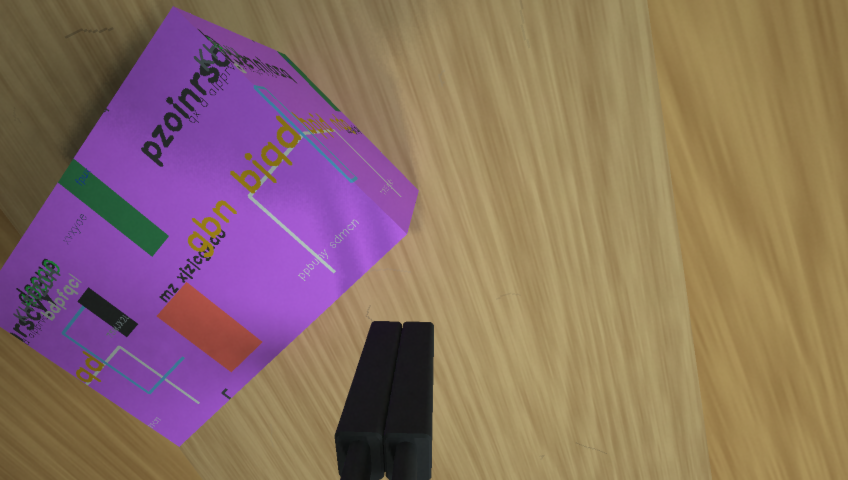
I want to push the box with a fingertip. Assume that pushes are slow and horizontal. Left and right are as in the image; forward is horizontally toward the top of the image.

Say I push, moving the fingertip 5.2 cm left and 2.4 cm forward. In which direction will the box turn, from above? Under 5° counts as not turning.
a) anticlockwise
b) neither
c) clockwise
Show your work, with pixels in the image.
The push goes from (402, 338) to (217, 261).
In the image, it goes mostly left.
The center of mass is at (235, 239). Projected to the push's height, it's at (206, 256).
The push's line passes through the center of mass.
Pushing left, through the center of mass, slides it with almost no turn.
Answer: b
